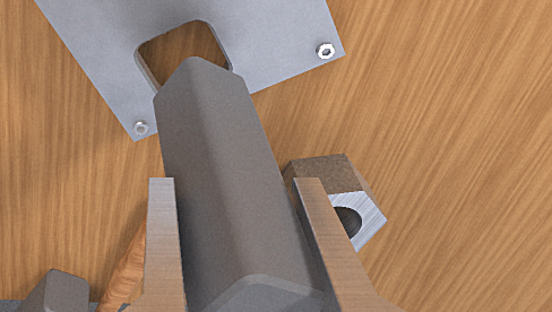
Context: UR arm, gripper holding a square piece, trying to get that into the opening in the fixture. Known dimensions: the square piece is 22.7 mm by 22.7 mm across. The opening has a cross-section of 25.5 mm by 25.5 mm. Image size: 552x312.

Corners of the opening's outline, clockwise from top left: (130, 50), (204, 17), (234, 76), (165, 105)
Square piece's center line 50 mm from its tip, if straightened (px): (226, 221)
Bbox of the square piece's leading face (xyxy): [152, 54, 243, 121]
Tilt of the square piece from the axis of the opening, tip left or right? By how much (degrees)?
Left, 2 deg
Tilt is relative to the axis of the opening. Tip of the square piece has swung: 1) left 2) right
1
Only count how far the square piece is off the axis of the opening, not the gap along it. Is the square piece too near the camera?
No
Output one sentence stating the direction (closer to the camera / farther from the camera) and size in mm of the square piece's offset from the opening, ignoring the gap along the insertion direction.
The square piece is 2.8 mm farther from the camera.
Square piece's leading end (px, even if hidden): (197, 89)
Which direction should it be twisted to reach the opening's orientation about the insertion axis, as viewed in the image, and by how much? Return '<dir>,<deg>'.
clockwise,31
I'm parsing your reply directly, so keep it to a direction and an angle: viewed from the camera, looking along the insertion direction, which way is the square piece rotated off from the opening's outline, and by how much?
counterclockwise 31°
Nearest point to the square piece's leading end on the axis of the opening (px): (187, 84)
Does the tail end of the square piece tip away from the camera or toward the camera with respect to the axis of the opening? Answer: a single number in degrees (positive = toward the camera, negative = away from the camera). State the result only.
-4
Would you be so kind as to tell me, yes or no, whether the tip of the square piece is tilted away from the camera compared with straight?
No
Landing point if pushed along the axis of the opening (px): (193, 68)
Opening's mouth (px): (183, 63)
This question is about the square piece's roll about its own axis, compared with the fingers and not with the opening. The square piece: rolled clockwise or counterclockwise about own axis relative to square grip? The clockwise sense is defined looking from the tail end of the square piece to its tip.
Clockwise
